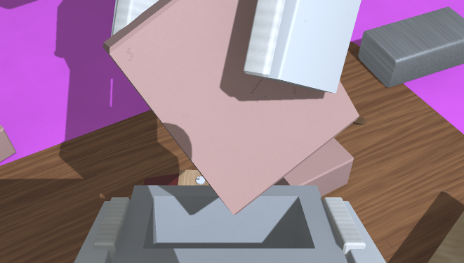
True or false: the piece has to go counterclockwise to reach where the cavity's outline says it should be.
False.

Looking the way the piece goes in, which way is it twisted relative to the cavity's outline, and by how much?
Counterclockwise, 18°

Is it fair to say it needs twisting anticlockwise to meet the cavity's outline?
No

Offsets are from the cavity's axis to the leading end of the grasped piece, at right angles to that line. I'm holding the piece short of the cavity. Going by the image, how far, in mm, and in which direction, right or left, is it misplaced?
13.3 mm, right

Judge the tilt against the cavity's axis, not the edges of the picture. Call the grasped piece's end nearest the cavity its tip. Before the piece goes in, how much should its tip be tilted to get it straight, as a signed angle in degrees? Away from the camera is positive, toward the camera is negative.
-5°

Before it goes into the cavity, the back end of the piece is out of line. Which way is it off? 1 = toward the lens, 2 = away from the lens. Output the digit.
1

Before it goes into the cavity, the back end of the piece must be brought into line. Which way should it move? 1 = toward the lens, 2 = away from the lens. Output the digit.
2

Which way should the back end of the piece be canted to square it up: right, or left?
It should be canted right.

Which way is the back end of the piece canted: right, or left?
It's canted left.

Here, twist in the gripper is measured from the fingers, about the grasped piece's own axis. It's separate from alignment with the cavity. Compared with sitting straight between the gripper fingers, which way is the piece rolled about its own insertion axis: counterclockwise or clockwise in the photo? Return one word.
clockwise

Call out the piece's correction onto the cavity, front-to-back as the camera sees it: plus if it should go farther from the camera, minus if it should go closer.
-1.4 mm

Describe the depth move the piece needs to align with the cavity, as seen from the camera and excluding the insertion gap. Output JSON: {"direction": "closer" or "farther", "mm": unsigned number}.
{"direction": "closer", "mm": 1.4}
